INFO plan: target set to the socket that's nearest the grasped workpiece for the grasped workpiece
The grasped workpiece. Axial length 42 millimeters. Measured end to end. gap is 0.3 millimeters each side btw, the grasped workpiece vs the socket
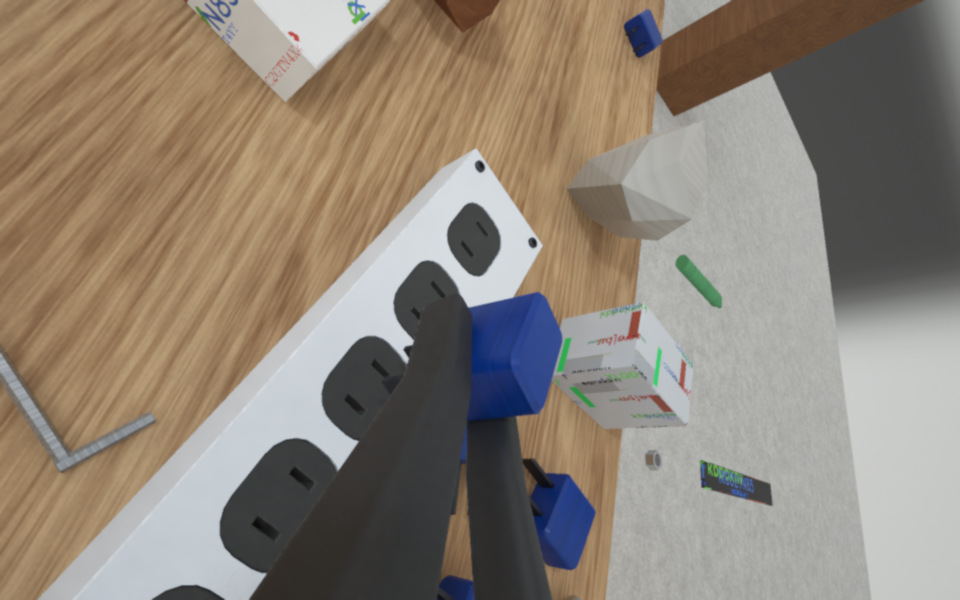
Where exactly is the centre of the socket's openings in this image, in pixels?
[369, 386]
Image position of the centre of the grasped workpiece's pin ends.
[398, 372]
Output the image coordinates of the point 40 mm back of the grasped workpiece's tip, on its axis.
[536, 349]
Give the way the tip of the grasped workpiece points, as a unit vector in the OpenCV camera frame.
[-0.86, 0.19, 0.47]
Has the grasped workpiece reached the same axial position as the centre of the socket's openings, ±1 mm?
No
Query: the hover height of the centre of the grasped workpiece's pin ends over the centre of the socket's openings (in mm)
12 mm
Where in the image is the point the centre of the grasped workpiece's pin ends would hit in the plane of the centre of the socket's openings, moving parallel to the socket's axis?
[373, 376]
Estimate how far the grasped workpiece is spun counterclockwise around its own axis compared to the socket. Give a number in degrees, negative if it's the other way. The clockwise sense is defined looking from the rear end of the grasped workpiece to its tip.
-5
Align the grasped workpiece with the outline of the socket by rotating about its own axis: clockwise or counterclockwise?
Counterclockwise
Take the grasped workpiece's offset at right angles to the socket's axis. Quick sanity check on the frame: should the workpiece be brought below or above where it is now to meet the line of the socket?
Below
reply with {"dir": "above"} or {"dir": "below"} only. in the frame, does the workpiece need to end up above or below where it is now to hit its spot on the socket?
{"dir": "below"}
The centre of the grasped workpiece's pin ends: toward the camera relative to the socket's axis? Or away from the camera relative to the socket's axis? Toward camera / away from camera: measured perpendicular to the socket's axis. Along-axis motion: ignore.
Away
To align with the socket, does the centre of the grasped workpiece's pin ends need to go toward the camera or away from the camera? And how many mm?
Toward, 2 mm
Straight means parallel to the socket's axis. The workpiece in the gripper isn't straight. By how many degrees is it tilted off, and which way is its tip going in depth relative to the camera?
15°, tip toward the camera
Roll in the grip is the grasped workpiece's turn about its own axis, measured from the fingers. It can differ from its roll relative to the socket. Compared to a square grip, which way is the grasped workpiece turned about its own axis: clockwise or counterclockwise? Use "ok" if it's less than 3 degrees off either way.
ok
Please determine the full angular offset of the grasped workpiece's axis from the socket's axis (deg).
15 degrees
